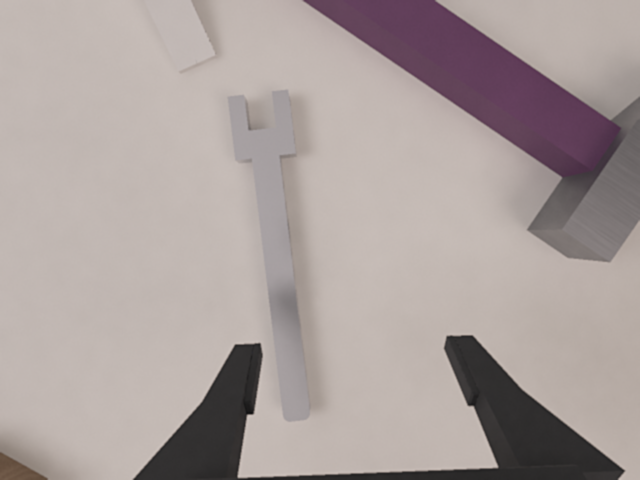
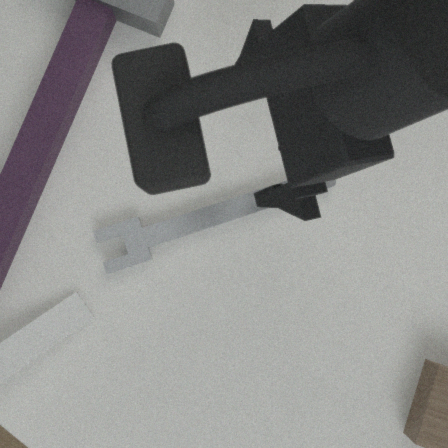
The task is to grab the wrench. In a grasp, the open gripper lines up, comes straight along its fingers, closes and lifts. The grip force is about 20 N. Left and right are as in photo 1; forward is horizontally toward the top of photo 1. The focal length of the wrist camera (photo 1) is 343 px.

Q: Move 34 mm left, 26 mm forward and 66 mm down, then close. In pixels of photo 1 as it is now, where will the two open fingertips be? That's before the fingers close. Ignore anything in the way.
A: (218, 259) and (336, 254)

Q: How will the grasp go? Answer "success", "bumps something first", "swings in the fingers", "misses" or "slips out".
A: success

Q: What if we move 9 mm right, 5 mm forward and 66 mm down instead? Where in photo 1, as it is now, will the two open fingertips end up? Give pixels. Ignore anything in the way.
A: (300, 297) and (417, 292)

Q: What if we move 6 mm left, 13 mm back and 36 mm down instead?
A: (263, 349) and (403, 343)
